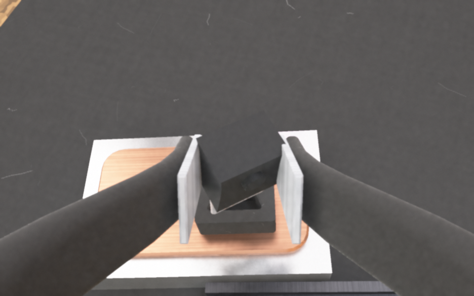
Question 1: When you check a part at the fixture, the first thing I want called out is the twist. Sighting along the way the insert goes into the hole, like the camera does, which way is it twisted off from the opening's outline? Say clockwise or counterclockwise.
counterclockwise
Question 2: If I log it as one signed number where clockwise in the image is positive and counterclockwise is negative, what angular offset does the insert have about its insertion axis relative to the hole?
-29°
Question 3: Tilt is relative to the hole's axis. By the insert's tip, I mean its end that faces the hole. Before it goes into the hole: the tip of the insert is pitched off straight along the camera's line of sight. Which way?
Away from the lens
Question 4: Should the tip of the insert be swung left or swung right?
It should be swung right.
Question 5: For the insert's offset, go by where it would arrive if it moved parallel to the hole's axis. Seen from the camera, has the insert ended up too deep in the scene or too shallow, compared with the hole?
Too shallow
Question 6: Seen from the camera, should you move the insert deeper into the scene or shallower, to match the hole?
Deeper
